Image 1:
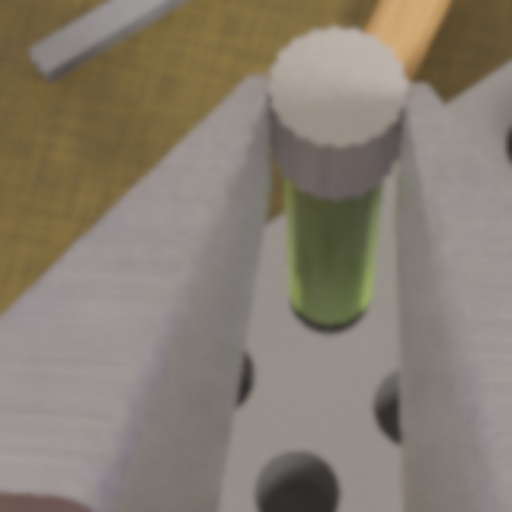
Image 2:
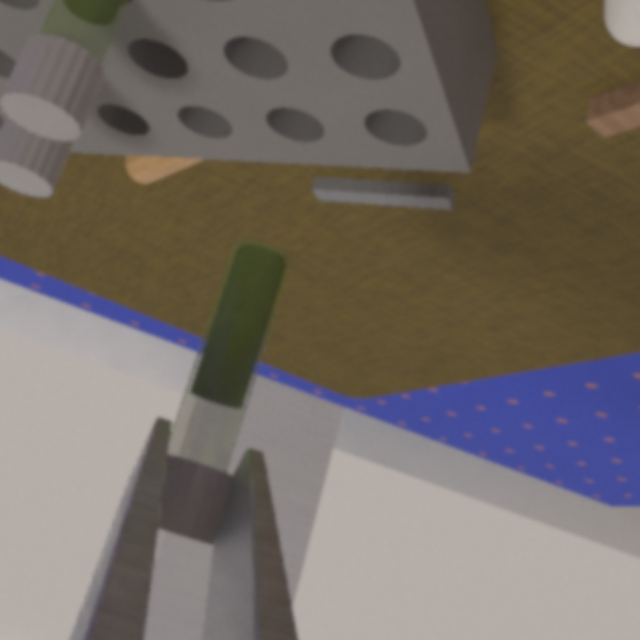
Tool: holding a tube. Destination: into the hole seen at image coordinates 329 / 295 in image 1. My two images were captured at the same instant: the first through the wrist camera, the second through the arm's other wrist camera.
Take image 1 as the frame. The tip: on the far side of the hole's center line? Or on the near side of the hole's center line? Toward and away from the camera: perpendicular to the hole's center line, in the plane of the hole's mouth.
Near side
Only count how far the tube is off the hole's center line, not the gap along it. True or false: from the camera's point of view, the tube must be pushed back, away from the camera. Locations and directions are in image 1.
True
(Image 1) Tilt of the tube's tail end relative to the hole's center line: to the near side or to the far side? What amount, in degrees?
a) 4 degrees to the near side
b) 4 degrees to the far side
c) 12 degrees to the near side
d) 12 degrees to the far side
b
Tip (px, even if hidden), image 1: (330,286)
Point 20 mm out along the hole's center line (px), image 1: (330,255)
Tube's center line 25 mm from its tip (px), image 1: (332,212)
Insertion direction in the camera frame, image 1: [0.01, 0.43, 0.90]
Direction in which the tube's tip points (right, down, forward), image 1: [0.01, 0.49, 0.87]
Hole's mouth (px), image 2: (295,125)
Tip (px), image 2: (263,250)
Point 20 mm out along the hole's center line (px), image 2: (271,201)
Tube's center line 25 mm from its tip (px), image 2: (226,367)
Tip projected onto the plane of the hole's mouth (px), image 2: (309,103)
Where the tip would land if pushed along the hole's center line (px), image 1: (327,355)
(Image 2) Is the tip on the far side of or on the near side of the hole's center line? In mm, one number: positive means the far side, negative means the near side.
-10.6
